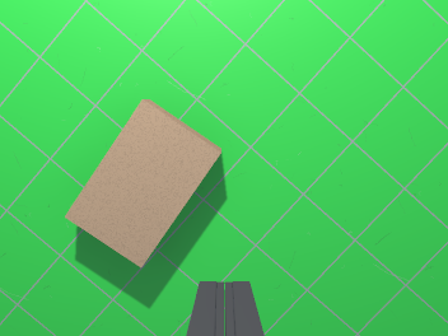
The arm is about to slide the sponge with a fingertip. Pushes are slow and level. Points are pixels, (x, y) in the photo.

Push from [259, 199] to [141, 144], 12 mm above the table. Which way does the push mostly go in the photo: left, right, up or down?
left

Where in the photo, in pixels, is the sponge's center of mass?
[145, 181]

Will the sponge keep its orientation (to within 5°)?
No
